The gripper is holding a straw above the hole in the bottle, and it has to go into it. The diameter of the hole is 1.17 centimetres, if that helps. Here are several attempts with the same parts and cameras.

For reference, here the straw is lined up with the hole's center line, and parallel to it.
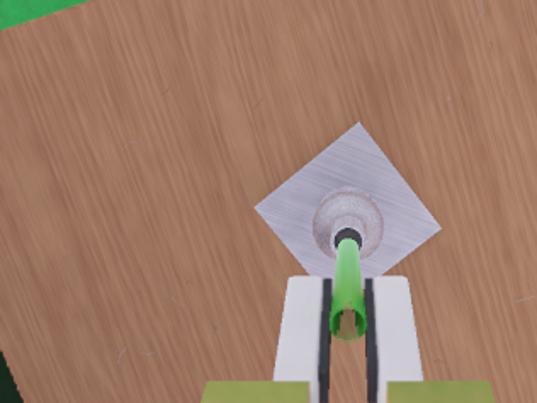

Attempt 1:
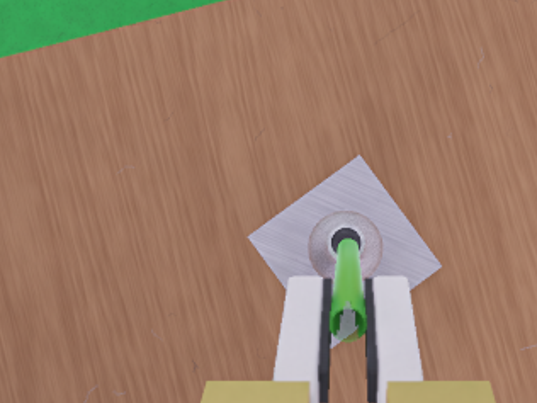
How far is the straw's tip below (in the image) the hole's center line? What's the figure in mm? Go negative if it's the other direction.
2.6
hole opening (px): (346, 242)
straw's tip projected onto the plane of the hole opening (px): (348, 249)

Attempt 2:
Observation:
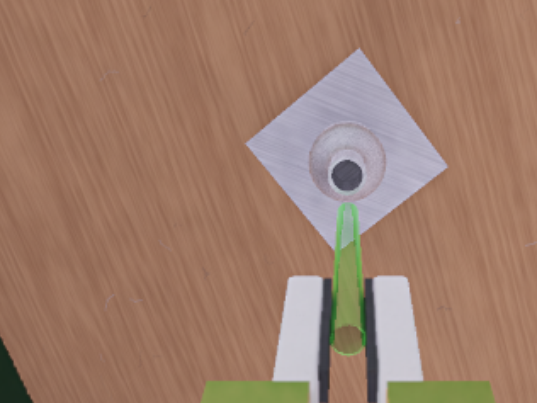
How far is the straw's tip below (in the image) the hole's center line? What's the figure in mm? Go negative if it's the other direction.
13.7
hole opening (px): (347, 175)
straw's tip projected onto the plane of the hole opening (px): (347, 211)

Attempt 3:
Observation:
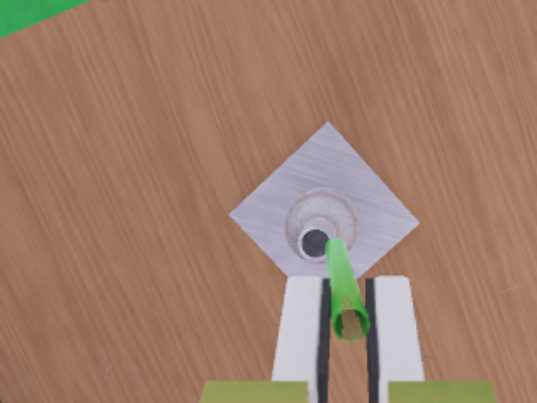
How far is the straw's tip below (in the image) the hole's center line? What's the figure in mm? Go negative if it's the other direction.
-0.4
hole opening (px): (315, 243)
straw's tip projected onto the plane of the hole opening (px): (336, 242)

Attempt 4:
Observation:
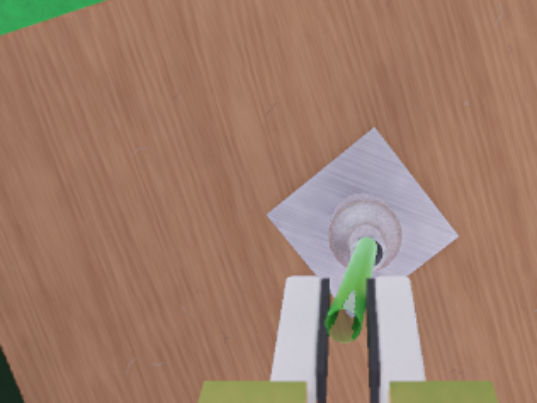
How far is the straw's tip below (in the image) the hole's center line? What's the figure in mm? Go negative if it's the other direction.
-3.8
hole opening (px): (368, 253)
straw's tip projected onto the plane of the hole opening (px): (365, 244)

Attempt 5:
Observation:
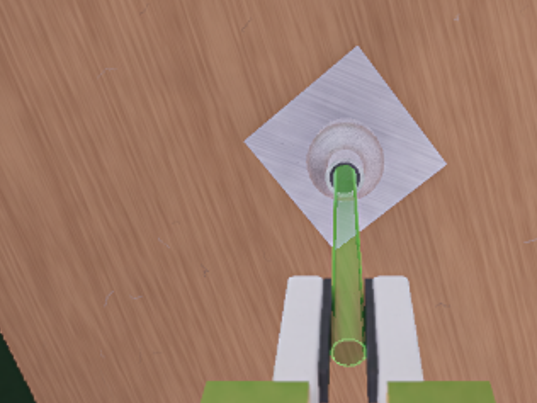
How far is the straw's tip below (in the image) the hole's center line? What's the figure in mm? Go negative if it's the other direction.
-1.4
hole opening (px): (344, 177)
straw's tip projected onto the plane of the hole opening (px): (344, 173)

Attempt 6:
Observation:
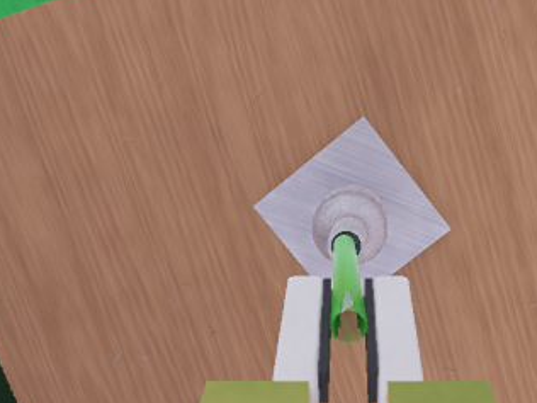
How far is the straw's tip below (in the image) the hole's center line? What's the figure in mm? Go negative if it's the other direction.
-0.4
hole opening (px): (346, 246)
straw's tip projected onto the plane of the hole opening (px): (344, 244)

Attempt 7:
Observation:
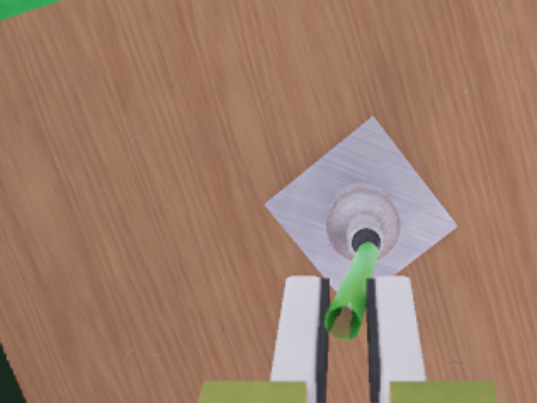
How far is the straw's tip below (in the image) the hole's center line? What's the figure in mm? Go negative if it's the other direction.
2.5
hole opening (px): (366, 242)
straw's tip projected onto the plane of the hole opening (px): (367, 249)
